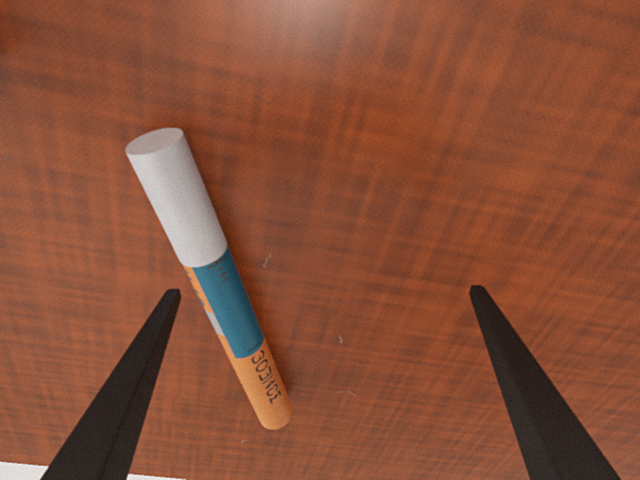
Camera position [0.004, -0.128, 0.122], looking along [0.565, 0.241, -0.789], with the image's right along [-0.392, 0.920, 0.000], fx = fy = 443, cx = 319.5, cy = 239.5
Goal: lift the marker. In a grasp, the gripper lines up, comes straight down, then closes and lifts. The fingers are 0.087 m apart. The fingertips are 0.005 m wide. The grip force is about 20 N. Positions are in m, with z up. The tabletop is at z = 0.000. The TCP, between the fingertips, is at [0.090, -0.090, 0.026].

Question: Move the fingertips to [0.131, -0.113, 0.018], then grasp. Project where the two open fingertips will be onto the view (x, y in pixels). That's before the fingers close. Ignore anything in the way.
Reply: [96, 333] and [341, 331]

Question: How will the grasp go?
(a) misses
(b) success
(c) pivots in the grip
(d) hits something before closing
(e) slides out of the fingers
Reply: a

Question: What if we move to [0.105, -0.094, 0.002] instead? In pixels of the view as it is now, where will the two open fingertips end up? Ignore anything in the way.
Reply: [177, 269] and [419, 266]

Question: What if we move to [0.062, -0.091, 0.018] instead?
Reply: [205, 207] and [517, 202]
